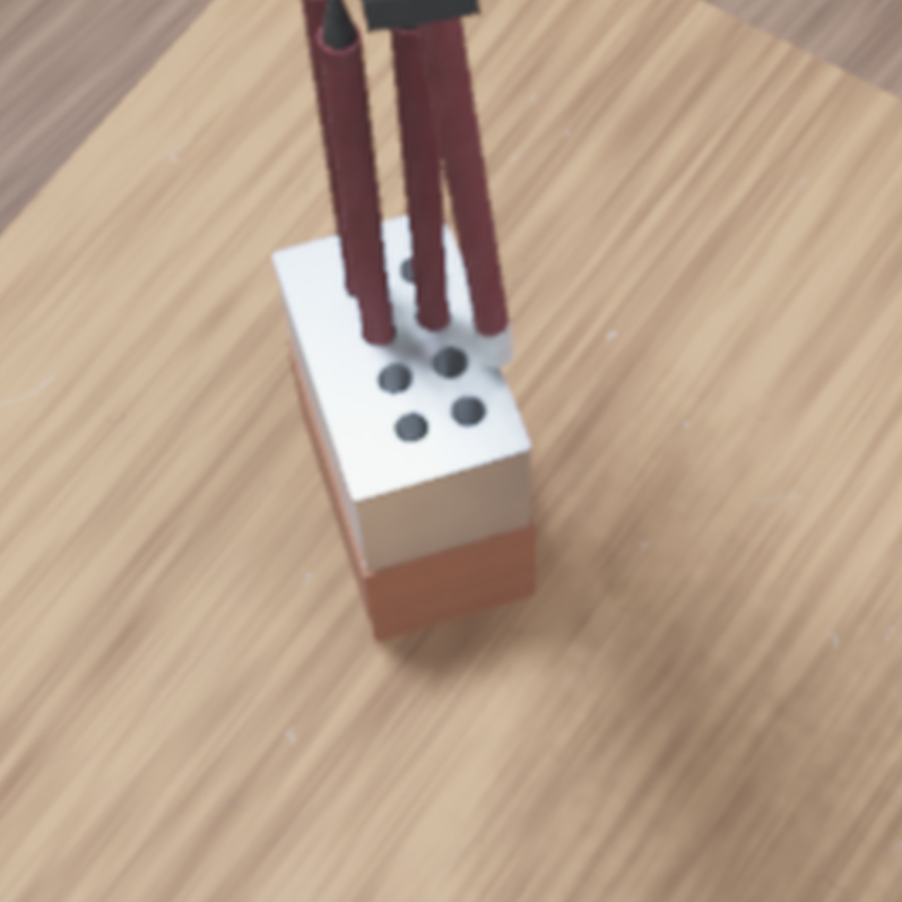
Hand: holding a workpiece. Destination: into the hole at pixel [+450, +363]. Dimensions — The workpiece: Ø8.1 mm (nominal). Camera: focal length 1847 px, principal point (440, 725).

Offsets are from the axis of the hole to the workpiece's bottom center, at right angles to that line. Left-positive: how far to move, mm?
10.5 mm
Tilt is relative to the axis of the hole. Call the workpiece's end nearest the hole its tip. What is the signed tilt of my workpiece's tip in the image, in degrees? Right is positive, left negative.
5°
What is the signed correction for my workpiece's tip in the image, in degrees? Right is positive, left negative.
-5°
